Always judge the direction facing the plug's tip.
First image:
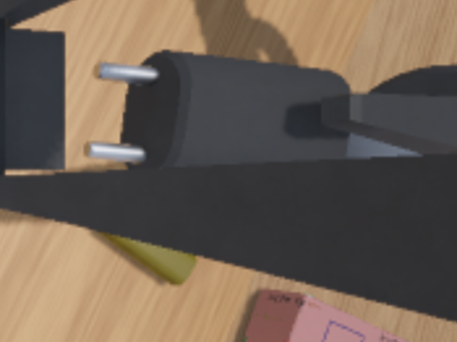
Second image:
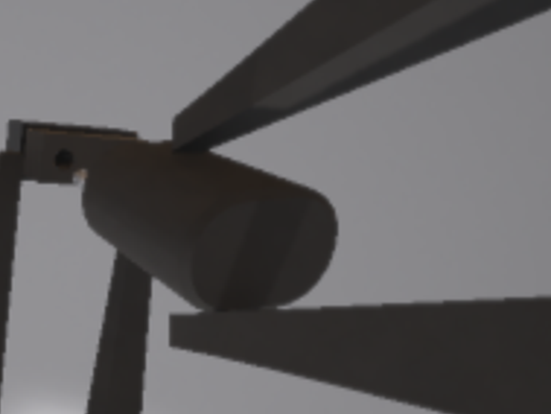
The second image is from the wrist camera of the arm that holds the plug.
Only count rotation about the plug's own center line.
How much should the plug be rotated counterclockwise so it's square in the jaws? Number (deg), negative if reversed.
7.8
